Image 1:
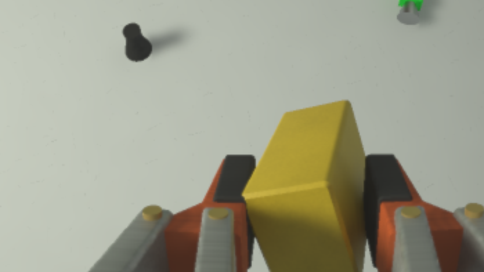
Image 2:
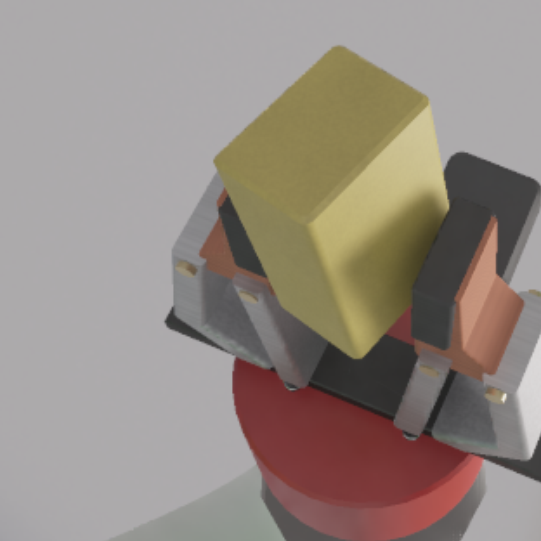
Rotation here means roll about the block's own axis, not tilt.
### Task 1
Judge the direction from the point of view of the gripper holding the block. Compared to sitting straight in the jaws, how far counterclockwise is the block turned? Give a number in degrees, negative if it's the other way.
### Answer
16.9
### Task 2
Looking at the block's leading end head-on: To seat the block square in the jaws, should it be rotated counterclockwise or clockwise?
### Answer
Counterclockwise
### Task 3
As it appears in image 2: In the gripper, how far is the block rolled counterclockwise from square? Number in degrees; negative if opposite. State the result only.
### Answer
-16.9
